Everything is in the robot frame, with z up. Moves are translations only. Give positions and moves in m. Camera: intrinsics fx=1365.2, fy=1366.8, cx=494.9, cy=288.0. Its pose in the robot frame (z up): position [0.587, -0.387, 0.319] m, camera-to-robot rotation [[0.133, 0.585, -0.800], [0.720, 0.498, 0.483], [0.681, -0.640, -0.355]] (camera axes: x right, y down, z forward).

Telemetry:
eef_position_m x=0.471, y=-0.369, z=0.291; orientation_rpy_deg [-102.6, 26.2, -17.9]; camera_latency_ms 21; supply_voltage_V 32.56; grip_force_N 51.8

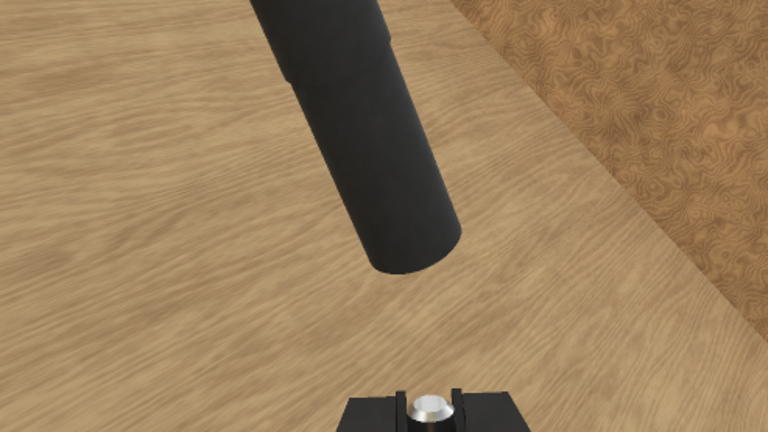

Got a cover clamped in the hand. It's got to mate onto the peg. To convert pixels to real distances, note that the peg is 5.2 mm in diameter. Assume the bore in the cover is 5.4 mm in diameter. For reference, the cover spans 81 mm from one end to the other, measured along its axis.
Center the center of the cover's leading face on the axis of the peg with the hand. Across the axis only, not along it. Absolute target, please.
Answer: x=0.472, y=-0.368, z=0.292
